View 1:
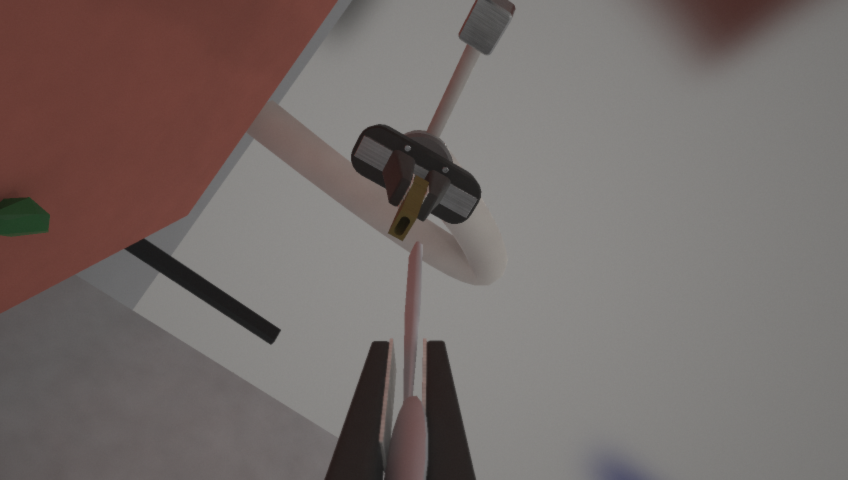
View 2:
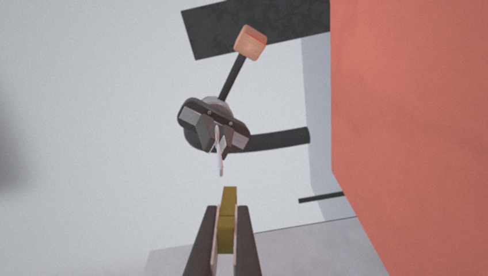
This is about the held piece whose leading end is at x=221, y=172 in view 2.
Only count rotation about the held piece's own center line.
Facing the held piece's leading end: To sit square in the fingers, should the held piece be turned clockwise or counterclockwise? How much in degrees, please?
26° clockwise

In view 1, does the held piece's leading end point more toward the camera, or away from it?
Away
